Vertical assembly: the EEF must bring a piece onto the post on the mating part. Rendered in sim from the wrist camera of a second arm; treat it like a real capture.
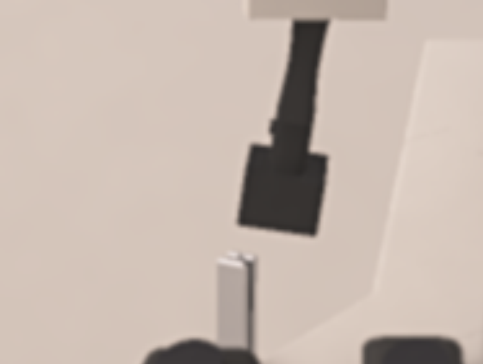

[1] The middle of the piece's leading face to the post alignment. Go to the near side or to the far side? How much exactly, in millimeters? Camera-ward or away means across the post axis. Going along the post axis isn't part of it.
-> Near side, 1.5 mm
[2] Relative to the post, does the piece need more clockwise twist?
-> Yes.
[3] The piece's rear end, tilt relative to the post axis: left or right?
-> Right
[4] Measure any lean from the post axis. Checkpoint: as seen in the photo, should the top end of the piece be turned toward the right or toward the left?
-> left
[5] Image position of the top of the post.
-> (237,256)
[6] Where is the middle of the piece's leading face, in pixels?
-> (279,215)
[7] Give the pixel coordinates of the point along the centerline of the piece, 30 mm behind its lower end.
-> (304,57)
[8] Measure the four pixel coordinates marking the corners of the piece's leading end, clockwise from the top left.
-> (242,193), (320,205), (317,238), (235,226)
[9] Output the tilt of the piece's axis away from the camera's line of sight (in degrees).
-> 65°
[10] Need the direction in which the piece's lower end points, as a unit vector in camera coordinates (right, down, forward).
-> [-0.20, 0.91, 0.35]
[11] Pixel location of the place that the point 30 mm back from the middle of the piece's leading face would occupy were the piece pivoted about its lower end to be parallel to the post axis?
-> (282,51)
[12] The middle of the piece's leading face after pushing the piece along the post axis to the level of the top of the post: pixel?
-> (278,253)
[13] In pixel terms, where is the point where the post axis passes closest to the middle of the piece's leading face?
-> (238,218)
